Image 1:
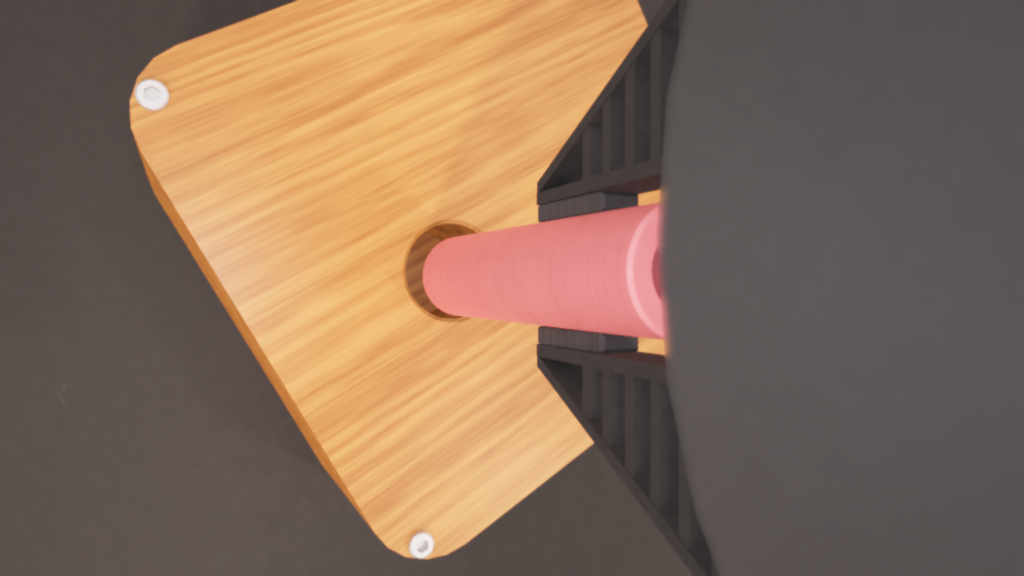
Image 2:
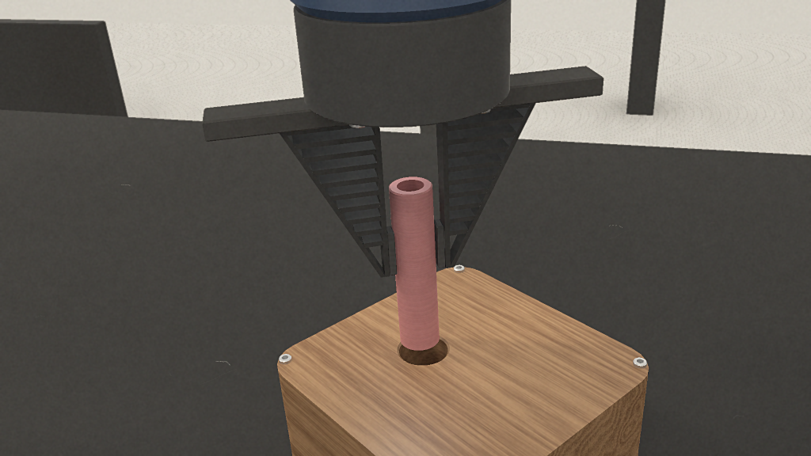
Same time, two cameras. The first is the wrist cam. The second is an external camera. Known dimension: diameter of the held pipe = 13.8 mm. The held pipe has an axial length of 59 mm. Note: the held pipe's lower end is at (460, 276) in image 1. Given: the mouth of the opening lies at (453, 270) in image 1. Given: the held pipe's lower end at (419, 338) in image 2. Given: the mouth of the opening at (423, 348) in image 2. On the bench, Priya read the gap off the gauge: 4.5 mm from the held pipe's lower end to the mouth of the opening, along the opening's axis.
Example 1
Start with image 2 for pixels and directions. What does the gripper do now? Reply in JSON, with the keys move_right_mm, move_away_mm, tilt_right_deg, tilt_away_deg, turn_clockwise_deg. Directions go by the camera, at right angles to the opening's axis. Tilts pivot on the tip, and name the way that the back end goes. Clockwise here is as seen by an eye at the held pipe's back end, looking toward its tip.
{"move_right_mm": 1.1, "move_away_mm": -0.2, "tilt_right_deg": 0, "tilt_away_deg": 0, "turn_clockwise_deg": 0}
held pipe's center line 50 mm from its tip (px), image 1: (630, 272)
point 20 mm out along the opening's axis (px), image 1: (499, 268)
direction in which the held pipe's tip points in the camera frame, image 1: [-0.44, -0.01, 0.90]
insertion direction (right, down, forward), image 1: [-0.43, 0.00, 0.90]
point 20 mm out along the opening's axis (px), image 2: (421, 301)
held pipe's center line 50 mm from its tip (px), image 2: (412, 211)
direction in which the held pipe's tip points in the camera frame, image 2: [0.06, 0.88, 0.48]
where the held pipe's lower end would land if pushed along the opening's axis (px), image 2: (420, 348)
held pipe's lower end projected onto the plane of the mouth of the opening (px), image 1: (451, 276)
